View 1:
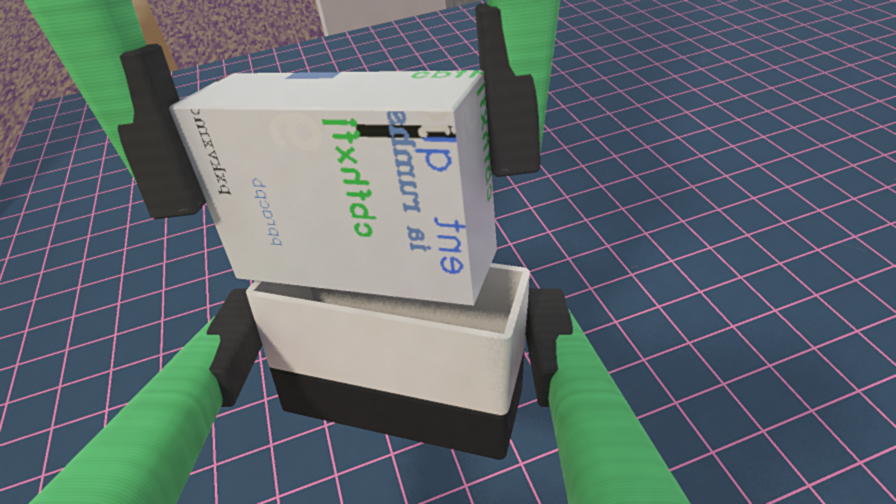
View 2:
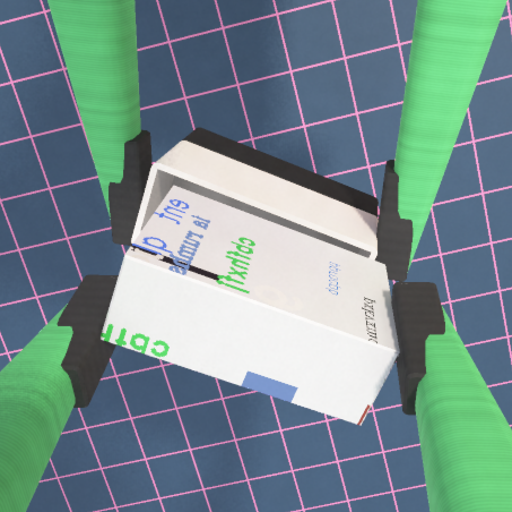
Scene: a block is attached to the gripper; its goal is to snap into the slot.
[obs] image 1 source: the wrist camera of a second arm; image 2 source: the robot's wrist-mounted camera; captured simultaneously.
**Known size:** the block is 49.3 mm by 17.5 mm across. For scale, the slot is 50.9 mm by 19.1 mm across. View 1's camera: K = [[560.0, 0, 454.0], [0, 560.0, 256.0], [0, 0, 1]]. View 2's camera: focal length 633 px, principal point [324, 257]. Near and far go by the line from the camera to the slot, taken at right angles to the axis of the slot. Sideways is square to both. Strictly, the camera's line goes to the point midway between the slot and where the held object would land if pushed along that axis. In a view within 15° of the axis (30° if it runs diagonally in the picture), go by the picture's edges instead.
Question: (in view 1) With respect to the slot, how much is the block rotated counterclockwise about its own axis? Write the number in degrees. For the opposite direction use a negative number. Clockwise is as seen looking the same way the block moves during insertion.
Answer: -1
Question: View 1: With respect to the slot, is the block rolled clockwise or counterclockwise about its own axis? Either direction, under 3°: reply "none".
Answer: none
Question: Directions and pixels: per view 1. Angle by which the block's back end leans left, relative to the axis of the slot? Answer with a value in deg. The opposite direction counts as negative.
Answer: 4
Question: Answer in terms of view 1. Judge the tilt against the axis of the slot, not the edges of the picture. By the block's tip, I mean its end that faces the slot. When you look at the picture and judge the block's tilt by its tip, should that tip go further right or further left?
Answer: The tip should go further left.
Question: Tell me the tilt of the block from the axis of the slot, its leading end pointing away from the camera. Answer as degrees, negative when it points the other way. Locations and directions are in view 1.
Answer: -1
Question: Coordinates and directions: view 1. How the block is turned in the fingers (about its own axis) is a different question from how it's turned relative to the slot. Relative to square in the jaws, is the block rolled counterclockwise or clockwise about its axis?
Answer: Clockwise
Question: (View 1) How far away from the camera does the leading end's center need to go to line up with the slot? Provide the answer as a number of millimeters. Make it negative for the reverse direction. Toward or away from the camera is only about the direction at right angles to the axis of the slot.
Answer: -1.5
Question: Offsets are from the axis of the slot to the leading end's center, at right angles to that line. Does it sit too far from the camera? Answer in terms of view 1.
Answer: Yes.
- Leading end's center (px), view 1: [366, 265]
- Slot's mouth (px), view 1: [389, 281]
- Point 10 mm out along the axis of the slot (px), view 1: [384, 239]
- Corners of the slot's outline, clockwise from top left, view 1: [299, 239], [522, 271], [504, 333], [253, 290]
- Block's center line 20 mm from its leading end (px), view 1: [345, 174]
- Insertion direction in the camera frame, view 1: [0.03, 0.82, 0.58]
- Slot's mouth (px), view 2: [252, 247]
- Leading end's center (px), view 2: [268, 258]
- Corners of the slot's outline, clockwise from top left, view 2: [157, 168], [371, 252], [340, 319], [137, 242]
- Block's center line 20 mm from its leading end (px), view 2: [259, 302]
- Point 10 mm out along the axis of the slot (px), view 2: [243, 265]
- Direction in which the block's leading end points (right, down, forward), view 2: [0.01, -0.43, 0.91]
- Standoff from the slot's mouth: 3.5 mm
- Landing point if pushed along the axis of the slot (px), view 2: [271, 252]
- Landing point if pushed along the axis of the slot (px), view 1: [368, 279]
